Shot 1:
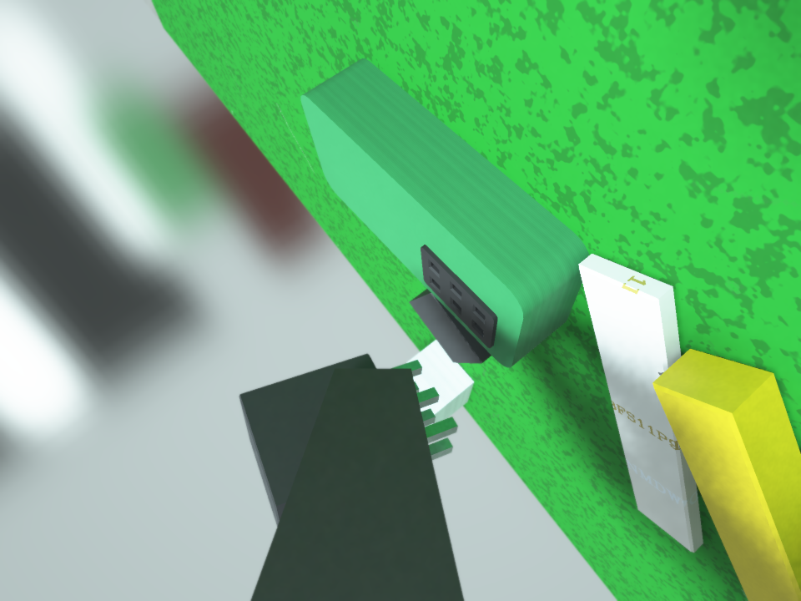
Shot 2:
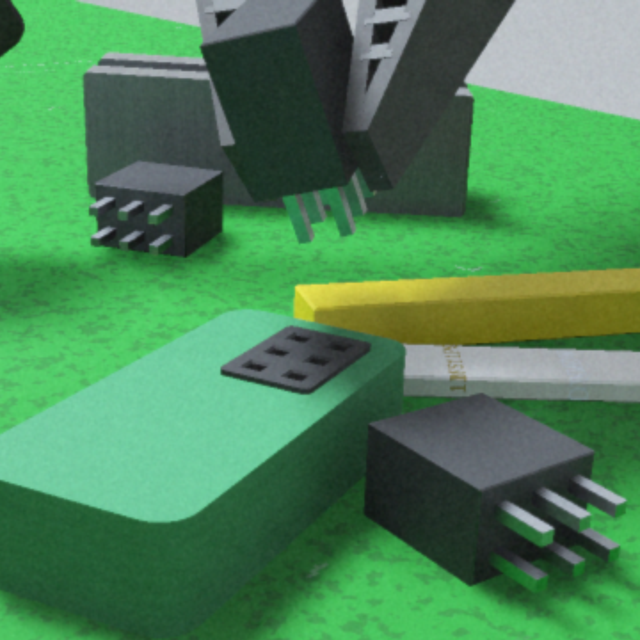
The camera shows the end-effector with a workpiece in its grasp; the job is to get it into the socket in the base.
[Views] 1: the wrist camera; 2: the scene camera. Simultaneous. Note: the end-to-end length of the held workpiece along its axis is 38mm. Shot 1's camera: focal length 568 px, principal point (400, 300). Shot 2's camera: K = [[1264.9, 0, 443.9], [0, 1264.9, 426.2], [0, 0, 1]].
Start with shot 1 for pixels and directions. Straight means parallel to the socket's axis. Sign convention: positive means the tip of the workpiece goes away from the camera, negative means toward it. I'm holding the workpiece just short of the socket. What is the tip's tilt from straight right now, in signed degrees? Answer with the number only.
10

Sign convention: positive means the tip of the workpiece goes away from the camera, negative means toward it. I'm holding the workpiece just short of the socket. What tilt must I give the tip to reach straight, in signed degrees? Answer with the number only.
-10

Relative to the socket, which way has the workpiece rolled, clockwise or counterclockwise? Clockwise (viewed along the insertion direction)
Counterclockwise

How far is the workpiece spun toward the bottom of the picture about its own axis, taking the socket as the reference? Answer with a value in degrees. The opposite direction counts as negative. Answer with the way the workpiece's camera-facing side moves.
-11

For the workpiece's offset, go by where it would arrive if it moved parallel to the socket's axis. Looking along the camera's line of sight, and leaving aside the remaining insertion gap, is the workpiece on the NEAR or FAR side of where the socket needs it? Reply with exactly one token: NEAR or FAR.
NEAR

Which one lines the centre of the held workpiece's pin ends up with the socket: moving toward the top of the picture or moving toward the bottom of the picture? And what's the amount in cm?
1.59 cm up
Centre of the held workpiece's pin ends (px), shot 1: (434, 405)
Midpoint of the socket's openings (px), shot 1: (455, 298)
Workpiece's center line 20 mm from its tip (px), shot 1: (348, 436)
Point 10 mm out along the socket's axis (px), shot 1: (423, 323)
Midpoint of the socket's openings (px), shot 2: (298, 355)
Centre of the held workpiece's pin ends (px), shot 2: (339, 216)
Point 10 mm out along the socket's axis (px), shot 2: (299, 302)
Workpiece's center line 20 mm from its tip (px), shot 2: (304, 113)
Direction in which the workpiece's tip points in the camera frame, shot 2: [0.26, 0.81, 0.52]
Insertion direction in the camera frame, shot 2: [-0.07, 0.91, 0.42]
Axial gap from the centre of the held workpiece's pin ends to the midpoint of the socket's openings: 2.11 cm
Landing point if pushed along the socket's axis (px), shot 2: (334, 325)
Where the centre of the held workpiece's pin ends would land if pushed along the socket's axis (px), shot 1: (505, 346)
